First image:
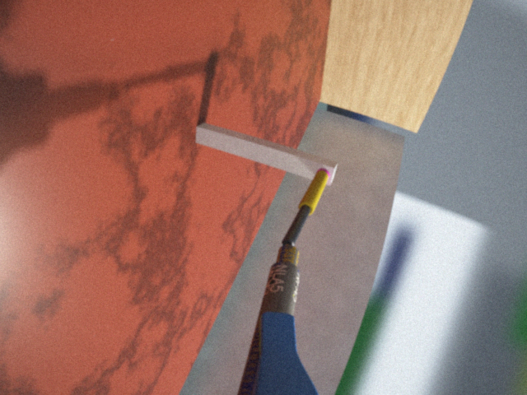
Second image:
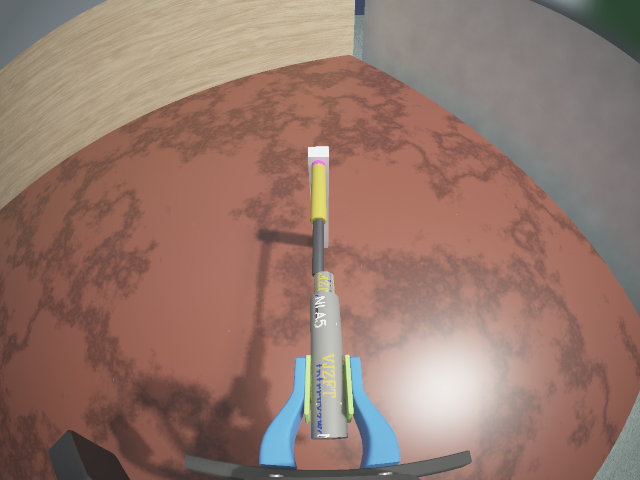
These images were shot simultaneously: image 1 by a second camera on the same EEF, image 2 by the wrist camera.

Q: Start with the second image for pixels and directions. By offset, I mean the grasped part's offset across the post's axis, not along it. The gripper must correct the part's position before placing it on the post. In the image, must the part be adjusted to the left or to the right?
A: To the left

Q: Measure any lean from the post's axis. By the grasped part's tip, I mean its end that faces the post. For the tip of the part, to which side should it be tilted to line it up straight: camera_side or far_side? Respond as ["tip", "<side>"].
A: ["tip", "camera_side"]

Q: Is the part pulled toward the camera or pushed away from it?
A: pulled
